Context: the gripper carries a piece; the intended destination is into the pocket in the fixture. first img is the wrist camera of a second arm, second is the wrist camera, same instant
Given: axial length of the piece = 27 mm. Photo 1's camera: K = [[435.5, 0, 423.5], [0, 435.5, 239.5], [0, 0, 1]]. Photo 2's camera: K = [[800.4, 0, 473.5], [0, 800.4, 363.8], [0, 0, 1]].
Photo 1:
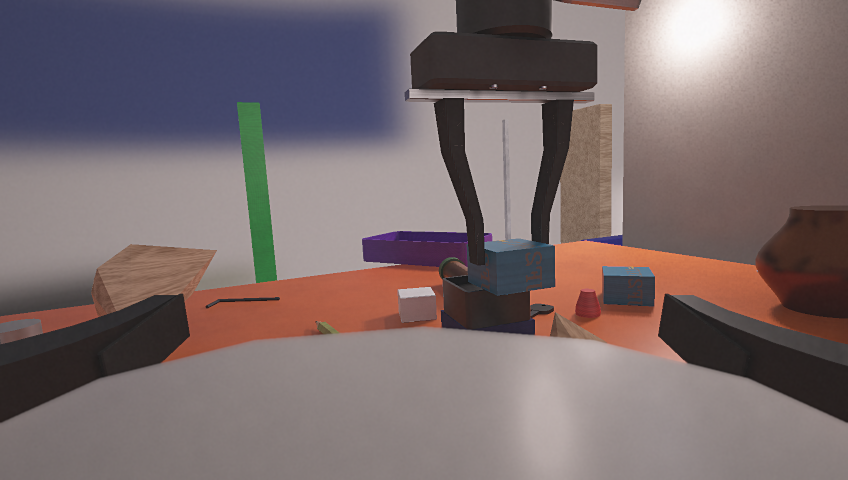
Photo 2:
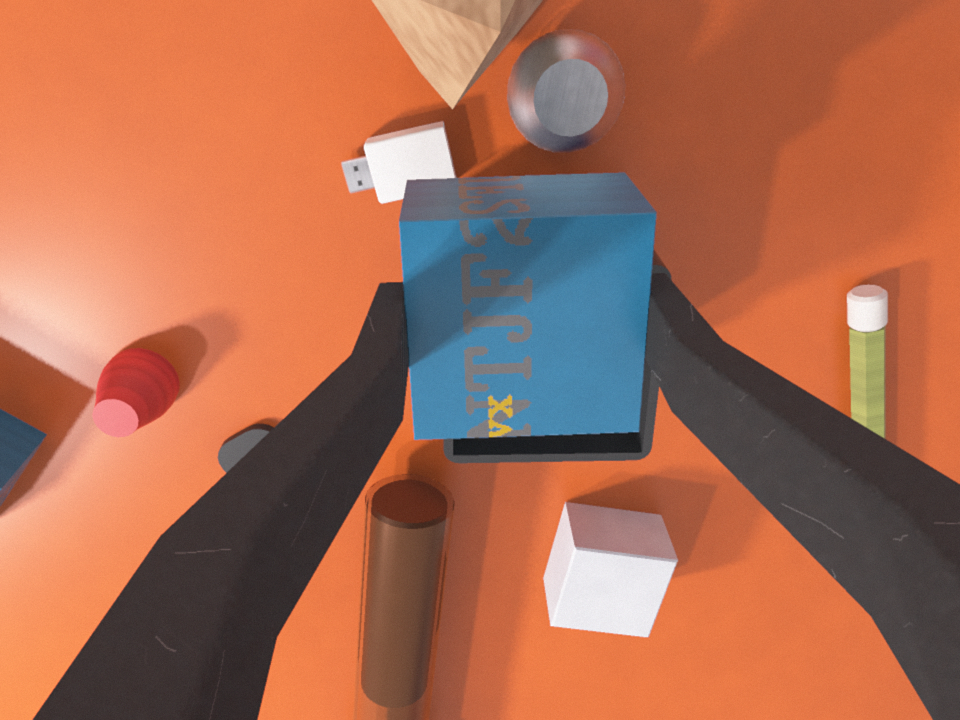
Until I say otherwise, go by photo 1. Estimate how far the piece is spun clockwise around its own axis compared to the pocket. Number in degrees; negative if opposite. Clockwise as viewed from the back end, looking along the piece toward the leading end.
-1.4

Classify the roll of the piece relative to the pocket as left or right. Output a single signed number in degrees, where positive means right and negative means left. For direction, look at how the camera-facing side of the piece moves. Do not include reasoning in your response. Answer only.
1.4
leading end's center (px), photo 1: (509, 284)
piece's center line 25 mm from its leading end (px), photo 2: (526, 328)
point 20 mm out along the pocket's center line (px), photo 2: (563, 417)
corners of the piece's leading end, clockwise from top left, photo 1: (468, 282), (520, 274), (555, 287), (497, 295)
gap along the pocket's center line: 1 mm
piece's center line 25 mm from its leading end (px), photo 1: (508, 248)
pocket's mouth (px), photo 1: (484, 280)

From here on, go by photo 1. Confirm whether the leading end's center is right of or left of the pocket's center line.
right

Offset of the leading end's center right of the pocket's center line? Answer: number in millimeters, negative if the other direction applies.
18

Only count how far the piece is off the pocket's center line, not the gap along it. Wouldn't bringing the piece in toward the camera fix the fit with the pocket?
No
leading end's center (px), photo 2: (516, 278)
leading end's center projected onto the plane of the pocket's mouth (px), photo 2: (515, 276)
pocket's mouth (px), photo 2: (551, 370)
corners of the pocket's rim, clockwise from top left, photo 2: (450, 277), (662, 274), (642, 452), (453, 455)
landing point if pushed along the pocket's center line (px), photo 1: (509, 285)
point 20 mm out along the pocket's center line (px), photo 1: (483, 253)
